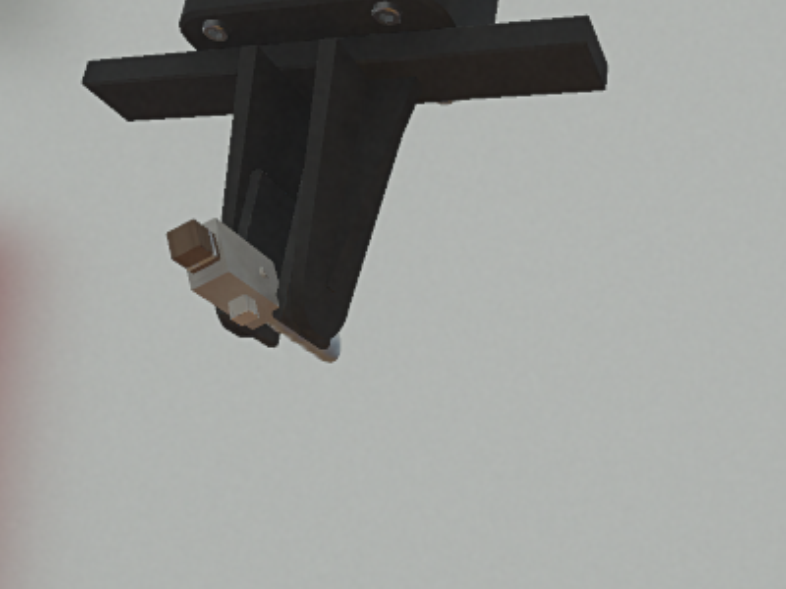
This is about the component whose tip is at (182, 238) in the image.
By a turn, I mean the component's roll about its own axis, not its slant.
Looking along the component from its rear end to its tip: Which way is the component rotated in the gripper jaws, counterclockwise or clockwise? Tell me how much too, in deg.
clockwise, 27.8°
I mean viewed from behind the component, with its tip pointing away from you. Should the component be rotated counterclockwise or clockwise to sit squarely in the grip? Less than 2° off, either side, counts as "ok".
counterclockwise
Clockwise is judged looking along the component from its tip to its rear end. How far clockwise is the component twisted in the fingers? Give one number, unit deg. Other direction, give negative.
-27.8
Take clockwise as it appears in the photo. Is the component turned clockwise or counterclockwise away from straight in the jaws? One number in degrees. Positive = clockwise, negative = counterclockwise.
-27.8
